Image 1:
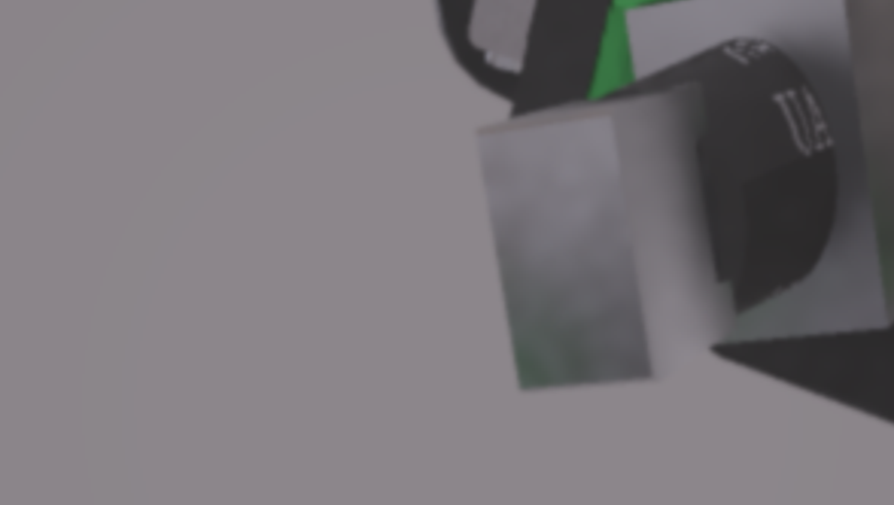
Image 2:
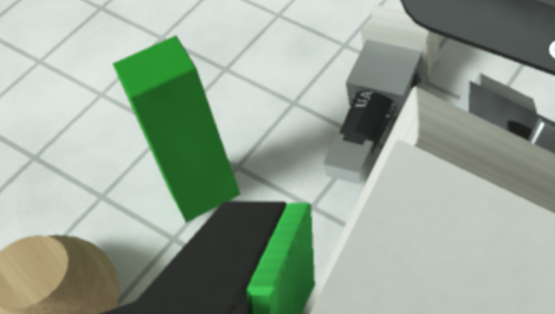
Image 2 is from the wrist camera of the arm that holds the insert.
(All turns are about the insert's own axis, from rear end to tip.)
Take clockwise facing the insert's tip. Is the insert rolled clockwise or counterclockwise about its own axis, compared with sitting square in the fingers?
counterclockwise

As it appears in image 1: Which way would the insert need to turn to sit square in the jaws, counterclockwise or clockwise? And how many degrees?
26.8° clockwise

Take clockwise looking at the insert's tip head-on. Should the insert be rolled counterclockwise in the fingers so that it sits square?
no
